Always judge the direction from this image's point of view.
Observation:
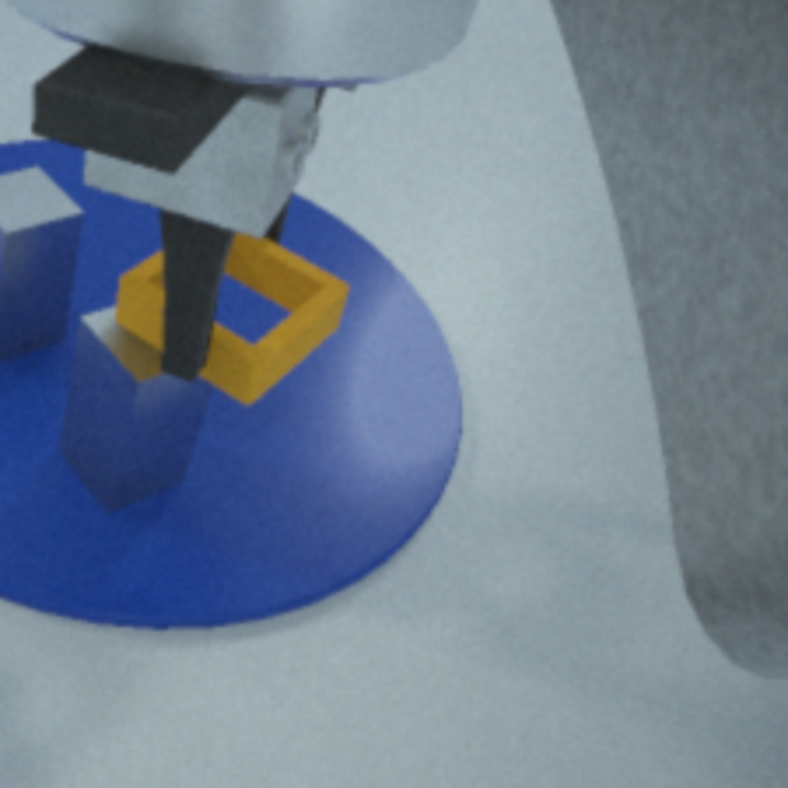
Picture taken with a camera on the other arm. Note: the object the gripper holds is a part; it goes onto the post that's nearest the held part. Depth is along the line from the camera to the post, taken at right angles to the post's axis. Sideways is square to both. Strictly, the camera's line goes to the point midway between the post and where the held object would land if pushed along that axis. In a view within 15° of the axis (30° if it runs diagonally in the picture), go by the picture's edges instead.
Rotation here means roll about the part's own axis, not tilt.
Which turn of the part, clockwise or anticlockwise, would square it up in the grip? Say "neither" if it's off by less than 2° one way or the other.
anticlockwise
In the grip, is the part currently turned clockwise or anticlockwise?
clockwise
